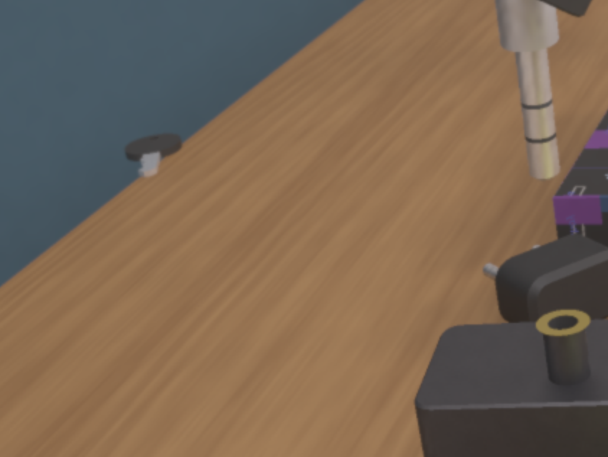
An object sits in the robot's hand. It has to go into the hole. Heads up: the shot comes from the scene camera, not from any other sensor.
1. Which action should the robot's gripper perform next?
Swing the object's upper end 5° further from the camera, pivoting on its lower end. Shift the object 0.30 cm further from the camera. Then guide it straight in.
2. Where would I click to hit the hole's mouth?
(563, 322)
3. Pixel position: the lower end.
(545, 175)
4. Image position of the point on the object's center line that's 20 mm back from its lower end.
(534, 87)
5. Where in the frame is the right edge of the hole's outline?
(578, 320)
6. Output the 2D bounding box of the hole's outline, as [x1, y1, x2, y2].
[547, 315, 578, 330]
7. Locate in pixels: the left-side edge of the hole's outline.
(547, 324)
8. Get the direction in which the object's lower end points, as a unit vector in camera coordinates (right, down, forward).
[0.12, 0.87, 0.47]
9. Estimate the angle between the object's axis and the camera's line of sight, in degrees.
63
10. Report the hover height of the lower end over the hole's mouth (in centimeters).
3.59
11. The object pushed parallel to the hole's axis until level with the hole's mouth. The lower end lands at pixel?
(564, 328)
